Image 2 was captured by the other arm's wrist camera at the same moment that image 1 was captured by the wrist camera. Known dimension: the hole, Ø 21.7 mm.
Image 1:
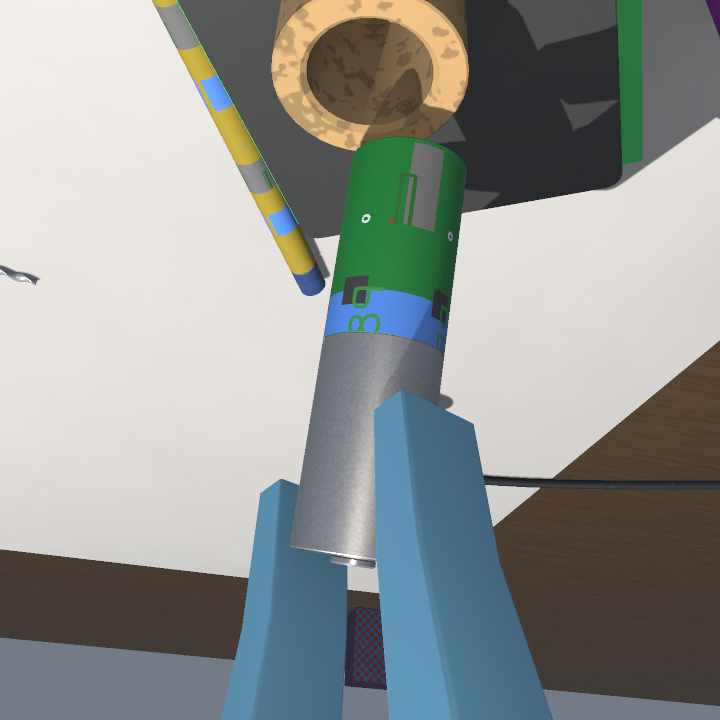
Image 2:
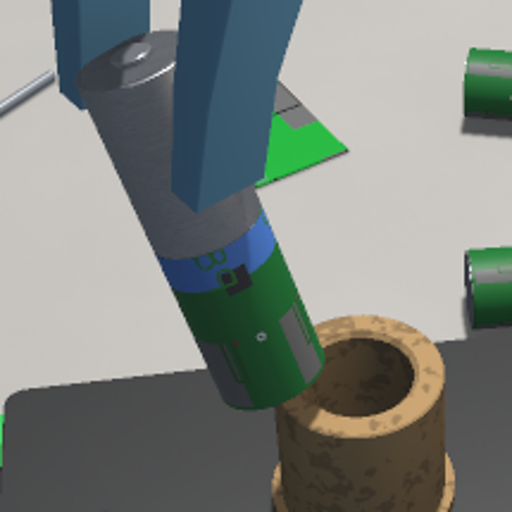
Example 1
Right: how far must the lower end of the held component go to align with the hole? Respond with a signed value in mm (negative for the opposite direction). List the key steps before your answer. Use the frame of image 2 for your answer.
Leading end at (273, 375), hole at (358, 372)
Gap along the axis ≈ 4.8 mm
Pushed straight in, it lands at (274, 393)
Its miss has a component of 84.8 px left
Scale that way ≈ 5.22 px/mm
Offset = 84.8 / 5.22 = 16.2 mm
Answer: +16.2
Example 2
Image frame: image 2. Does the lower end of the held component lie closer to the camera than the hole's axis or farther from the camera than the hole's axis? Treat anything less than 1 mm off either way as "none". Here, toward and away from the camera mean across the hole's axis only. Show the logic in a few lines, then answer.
Image 2: leading end at (273, 375), hole at (358, 372)
Image 1: leading end at (409, 165), hole at (369, 79)
Let g be the gap along the axis, d the offset away from image 2's camera, and s the offset to the right in image 2
s ≈ -16.2 mm
In image 2 it looks 0.4 mm out along the axis: 0.7 g + 0.71 d + 0.02 s = 0.4
In image 1 it looks 8.1 mm across the axis (right is positive): -0.96 d - 0.28 s = 8.1
Solving: g = 4.8 mm, d = -3.7 mm
Answer: closer
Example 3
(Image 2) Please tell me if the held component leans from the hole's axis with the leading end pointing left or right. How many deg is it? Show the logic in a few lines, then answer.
Leading end at (273, 375)
50 mm back along its center line: (176, 156)
If it were straight, that would be at (254, 170)
The difference has a component of 79.8 px left
At about 5.81 px/mm, that's 79.8 / 5.81 = 13.7 mm
Its rear end leans asin(13.7 / 50) = 16° that way, so its leading end points right
Answer: 16° right
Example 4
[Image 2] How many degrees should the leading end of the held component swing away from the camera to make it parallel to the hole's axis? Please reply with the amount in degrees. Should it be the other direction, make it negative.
+11
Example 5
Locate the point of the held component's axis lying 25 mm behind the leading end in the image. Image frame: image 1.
(391, 294)
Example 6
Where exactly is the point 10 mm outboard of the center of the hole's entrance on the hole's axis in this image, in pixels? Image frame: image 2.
(356, 335)
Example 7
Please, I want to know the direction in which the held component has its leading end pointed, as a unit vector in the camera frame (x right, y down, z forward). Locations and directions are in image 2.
[0.28, 0.83, 0.48]
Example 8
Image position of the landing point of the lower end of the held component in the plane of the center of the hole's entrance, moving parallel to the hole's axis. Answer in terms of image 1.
(409, 147)
